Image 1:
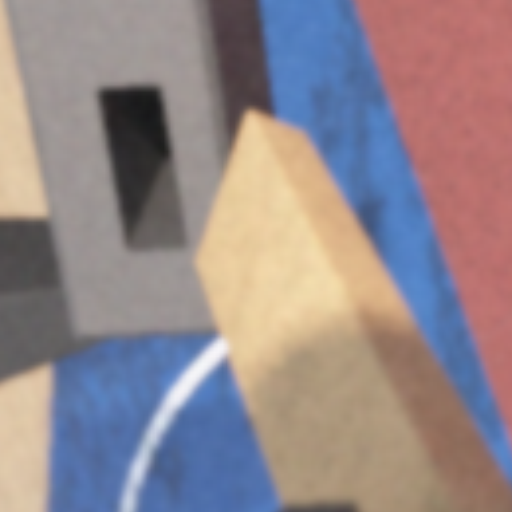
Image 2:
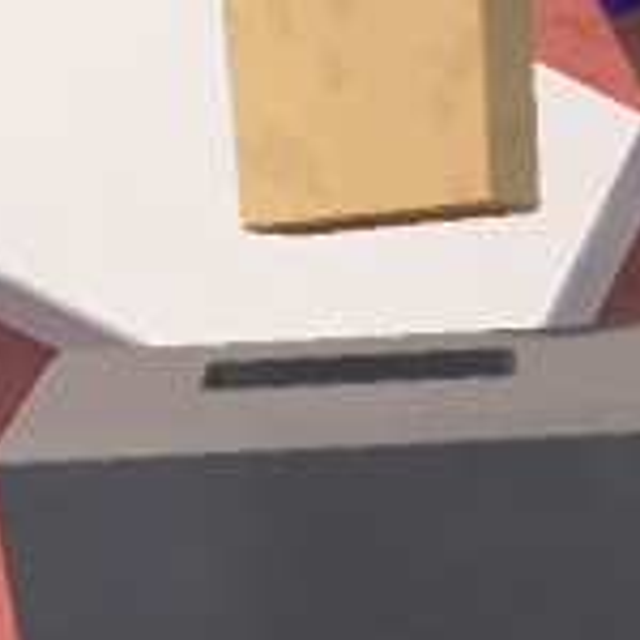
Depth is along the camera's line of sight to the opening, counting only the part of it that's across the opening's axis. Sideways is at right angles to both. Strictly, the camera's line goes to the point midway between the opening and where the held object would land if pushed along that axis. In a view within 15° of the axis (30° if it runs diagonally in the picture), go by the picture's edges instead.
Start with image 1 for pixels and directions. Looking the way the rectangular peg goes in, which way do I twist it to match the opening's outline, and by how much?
Counterclockwise, 28°
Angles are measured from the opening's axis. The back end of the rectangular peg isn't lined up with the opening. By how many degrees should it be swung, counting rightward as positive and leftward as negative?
-12°
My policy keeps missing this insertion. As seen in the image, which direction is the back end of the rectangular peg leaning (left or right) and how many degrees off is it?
Right, 12 degrees
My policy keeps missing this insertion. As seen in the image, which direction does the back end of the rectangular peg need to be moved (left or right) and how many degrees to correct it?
Left, 12 degrees
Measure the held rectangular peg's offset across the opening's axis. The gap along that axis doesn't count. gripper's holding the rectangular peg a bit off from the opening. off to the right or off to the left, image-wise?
to the right
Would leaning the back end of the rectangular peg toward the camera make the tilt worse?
Yes
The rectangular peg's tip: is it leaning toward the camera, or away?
away
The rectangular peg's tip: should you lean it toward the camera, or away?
toward
